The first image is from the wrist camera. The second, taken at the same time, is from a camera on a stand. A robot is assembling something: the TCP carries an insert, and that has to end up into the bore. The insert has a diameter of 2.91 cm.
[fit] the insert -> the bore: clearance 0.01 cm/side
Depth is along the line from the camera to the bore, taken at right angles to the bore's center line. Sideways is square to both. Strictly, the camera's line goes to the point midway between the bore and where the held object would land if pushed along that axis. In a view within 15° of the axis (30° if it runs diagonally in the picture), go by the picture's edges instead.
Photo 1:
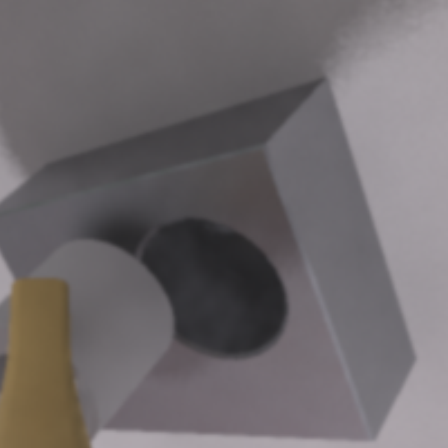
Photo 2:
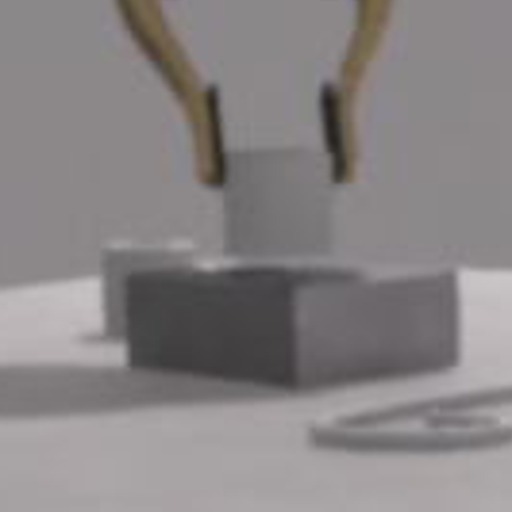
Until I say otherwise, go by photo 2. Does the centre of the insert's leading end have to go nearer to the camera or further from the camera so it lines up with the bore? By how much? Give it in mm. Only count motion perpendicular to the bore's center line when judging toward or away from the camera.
further, 16.1 mm
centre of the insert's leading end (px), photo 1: [107, 304]
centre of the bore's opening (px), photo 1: [207, 292]
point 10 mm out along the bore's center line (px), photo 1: [181, 323]
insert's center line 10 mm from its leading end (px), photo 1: [80, 333]
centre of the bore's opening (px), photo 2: [242, 270]
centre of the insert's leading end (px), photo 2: [279, 253]
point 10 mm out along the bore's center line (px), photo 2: [242, 234]
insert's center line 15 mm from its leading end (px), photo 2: [278, 198]
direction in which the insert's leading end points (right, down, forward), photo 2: [0.01, 0.99, 0.10]
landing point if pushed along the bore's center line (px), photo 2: [280, 274]
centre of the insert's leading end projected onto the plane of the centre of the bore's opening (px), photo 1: [122, 288]
